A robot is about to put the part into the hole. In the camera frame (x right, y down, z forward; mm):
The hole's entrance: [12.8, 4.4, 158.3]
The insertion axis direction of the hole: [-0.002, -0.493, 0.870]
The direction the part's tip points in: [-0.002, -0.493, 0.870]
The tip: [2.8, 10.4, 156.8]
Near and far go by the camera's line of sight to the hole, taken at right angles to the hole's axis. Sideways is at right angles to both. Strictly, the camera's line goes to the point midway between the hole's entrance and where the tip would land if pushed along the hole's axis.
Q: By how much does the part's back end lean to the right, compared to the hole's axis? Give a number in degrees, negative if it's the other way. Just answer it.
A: 0

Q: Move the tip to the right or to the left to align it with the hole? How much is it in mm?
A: Right, 10.4 mm

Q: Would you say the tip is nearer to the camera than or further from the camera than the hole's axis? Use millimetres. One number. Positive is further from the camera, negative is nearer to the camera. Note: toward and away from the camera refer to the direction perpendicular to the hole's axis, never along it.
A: 3.5
